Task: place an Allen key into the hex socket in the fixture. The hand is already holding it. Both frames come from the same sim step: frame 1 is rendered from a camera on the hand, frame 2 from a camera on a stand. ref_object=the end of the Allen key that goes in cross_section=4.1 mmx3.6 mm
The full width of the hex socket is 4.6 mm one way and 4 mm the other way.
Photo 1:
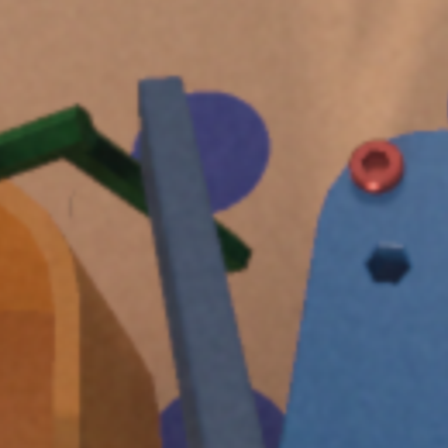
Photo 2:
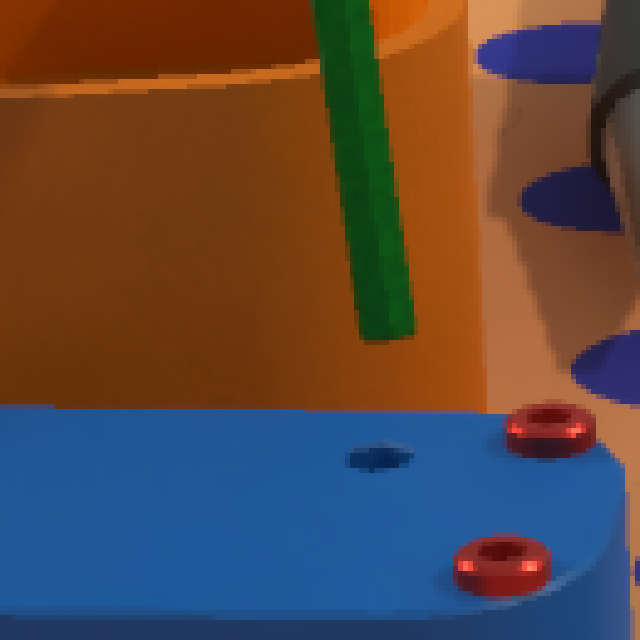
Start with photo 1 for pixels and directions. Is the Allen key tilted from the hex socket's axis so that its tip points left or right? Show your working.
Tip at (236, 257)
30 mm back along its center line: (97, 156)
If it were straight, that would be at (174, 118)
The difference has a component of 85.5 px left
At about 11.26 px/mm, that's 85.5 / 11.26 = 7.6 mm
Its top leans asin(7.6 / 30) = 15° that way, so its tip points right
=> right
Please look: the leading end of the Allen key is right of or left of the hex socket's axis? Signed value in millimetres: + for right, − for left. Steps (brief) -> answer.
Tip at (236, 257), hex socket at (387, 263)
Gap along the axis ≈ 2.0 mm
Pushed straight in, it lands at (239, 265)
Its miss has a component of 140.2 px left
Scale that way ≈ 9.73 px/mm
Offset = 140.2 / 9.73 = 14.4 mm
=> -14.4
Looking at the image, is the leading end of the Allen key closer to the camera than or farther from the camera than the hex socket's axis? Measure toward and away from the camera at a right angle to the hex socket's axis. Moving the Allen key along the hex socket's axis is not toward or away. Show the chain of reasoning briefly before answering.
Photo 1: tip at (236, 257), hex socket at (387, 263)
Photo 2: tip at (388, 337), hex socket at (378, 455)
Let g be the gap along the axis, d the offset away from photo 1's camera, and s the offset to the right in photo 1
s ≈ -14.4 mm
In photo 1 it looks 4.3 mm out along the axis: 0.41 g + 0.91 d + 0.09 s = 4.3
In photo 2 it looks 7.6 mm out along the axis: 0.93 g + 0.1 d - 0.36 s = 7.6
Solving: g = 2.0 mm, d = 5.2 mm
=> farther
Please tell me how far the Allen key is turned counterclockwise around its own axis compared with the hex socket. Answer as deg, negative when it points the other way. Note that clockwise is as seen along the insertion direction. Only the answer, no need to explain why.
18
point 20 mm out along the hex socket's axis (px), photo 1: (365, 175)
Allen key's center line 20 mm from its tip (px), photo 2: (344, 33)
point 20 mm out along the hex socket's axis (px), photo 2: (359, 153)
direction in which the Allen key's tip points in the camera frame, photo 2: [0.12, 0.98, 0.17]
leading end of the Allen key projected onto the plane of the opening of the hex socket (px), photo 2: (390, 366)
